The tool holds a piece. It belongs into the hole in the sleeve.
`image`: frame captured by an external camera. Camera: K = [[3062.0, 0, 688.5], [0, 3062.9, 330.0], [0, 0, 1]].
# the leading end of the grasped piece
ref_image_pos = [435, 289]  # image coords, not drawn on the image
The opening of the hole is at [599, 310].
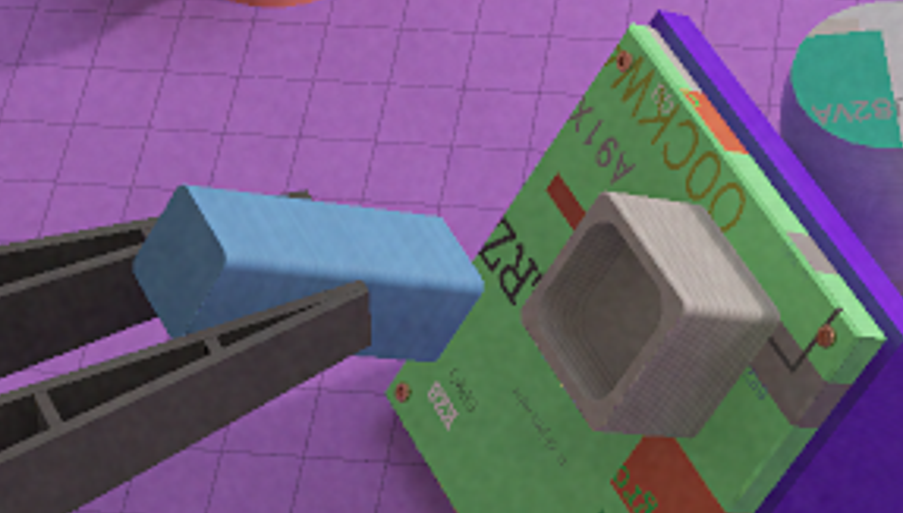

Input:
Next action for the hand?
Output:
It's lined up and straight, so push it straight in.
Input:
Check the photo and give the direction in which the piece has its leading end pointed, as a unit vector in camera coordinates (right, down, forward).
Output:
[0.71, 0.07, 0.70]
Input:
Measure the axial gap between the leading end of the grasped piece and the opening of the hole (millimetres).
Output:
41 mm
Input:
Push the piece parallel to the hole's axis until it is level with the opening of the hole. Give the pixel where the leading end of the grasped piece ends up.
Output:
[605, 308]
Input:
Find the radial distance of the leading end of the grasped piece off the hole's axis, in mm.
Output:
2 mm
